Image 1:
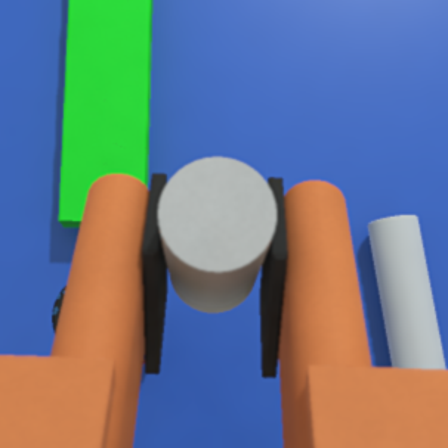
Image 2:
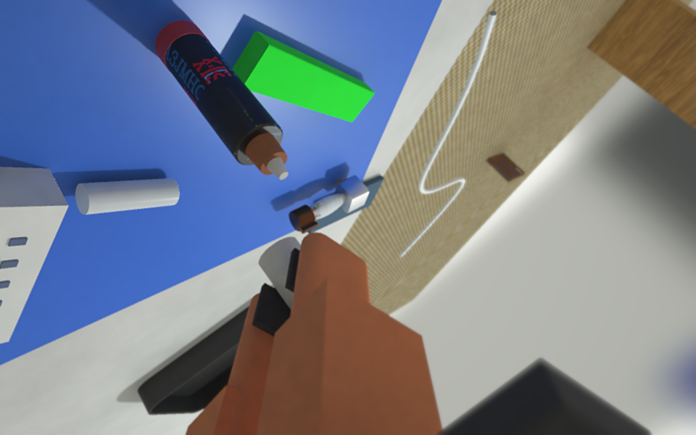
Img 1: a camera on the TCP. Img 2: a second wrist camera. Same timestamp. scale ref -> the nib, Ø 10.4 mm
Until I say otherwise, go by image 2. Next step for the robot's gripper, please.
Tilt the grasped marker cap's back end 2° toward the viewer, pivoting on its leading end. Shift the grasped marker cap 15 mm to the right and 16 mm toward the viewer. Then push it straight on.
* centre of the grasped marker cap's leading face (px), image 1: (213, 269)
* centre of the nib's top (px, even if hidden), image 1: (87, 309)
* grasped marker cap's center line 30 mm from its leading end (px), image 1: (216, 230)
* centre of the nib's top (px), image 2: (283, 175)
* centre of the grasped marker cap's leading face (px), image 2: (277, 251)
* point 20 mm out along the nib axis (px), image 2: (322, 224)
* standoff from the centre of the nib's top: 11 mm
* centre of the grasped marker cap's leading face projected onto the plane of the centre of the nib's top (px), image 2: (258, 225)
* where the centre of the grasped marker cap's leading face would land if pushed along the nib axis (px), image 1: (212, 278)
